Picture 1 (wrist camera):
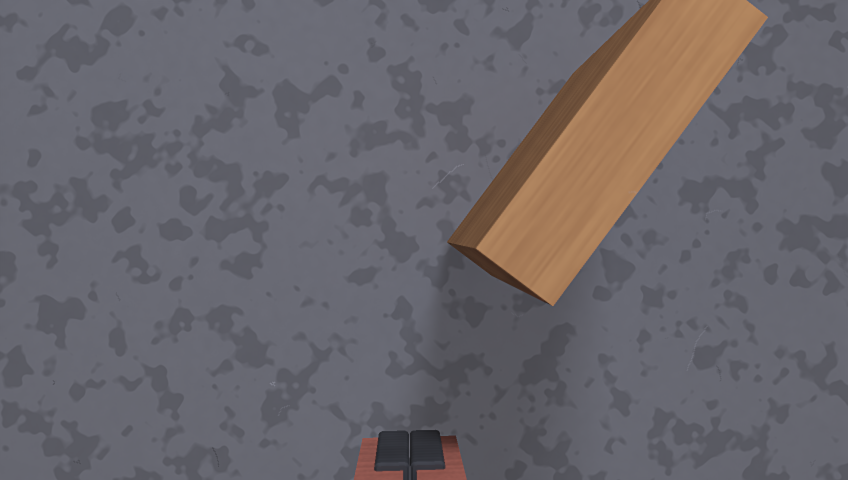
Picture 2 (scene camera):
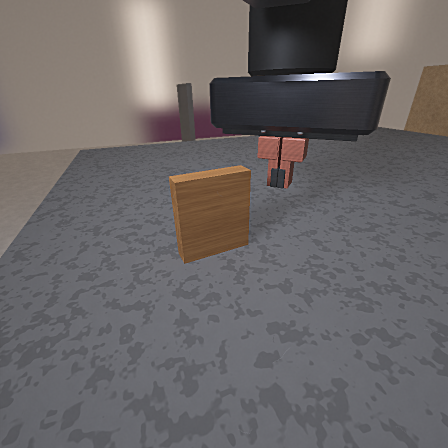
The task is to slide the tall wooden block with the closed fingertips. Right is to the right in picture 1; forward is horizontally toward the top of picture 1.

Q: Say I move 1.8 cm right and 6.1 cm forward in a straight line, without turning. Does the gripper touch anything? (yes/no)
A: yes
